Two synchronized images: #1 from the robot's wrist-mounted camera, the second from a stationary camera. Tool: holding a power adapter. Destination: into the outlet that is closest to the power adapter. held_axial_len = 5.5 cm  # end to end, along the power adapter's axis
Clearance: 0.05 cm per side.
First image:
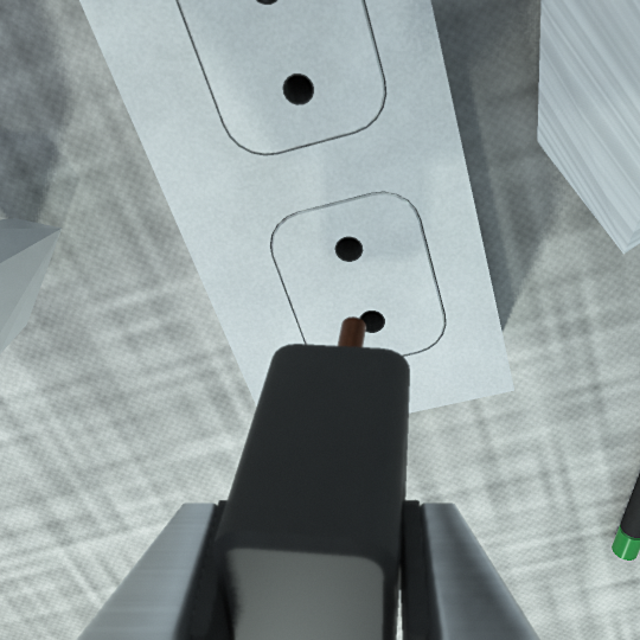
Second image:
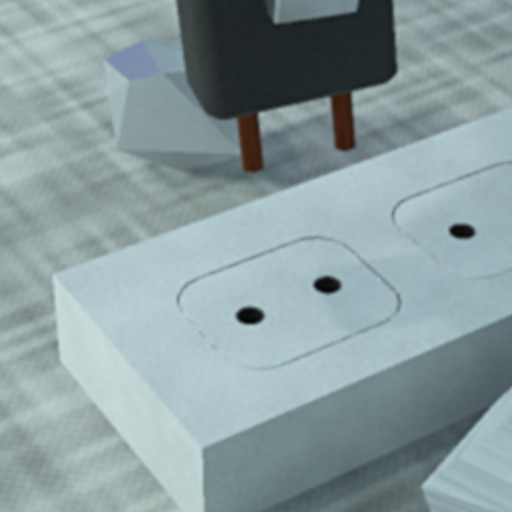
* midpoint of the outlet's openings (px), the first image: [360, 286]
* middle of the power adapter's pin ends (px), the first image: [354, 367]
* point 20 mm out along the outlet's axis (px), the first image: [359, 334]
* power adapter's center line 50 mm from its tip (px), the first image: [313, 610]
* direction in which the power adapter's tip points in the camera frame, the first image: [0.09, -0.58, 0.81]
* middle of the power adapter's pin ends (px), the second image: [299, 158]
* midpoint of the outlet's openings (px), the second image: [289, 300]
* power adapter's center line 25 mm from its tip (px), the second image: [288, 45]
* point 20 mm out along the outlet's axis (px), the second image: [290, 222]
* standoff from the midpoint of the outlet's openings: 34.7 mm
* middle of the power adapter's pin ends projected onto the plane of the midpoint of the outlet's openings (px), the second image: [297, 296]
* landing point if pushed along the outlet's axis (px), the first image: [357, 278]
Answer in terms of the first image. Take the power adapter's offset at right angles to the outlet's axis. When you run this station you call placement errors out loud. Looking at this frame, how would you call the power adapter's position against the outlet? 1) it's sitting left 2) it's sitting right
1
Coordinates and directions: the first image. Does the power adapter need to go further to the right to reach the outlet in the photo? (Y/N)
Y
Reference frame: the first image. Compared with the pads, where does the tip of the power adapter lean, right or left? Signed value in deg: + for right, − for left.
5
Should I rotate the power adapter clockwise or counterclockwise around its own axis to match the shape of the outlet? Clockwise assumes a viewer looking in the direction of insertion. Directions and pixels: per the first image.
counterclockwise
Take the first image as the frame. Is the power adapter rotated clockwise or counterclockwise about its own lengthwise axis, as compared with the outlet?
clockwise
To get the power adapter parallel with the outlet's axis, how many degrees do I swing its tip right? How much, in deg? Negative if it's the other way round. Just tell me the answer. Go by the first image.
-5
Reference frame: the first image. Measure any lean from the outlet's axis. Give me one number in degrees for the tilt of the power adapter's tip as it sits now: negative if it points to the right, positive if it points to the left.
-5°
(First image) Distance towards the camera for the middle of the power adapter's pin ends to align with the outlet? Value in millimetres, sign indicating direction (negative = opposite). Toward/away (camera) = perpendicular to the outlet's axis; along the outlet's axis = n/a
-2.1
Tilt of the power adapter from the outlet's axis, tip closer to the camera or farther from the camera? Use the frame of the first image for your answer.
closer
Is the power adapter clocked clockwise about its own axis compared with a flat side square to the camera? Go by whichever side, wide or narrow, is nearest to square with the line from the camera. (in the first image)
no
